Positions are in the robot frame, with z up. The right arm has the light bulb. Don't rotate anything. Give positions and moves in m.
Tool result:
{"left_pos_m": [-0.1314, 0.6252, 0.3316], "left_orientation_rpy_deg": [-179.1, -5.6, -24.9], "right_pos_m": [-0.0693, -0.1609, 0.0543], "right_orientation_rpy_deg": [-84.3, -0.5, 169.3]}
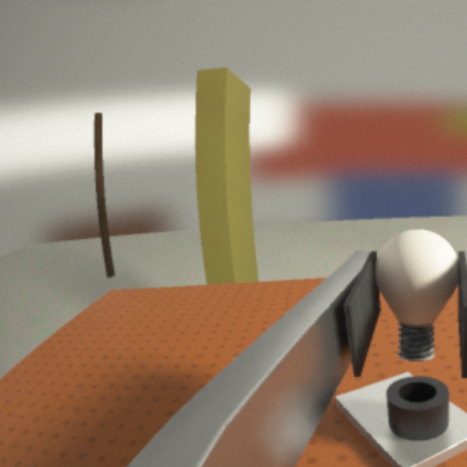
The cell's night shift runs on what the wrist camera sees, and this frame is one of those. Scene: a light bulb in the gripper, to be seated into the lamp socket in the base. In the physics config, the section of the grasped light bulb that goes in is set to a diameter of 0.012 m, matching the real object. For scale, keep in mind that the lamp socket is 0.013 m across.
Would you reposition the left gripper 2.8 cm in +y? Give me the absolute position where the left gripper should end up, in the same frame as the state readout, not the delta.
[-0.1314, 0.6532, 0.3316]
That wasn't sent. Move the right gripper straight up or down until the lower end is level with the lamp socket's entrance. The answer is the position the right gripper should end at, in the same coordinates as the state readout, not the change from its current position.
[-0.0693, -0.1609, 0.0407]
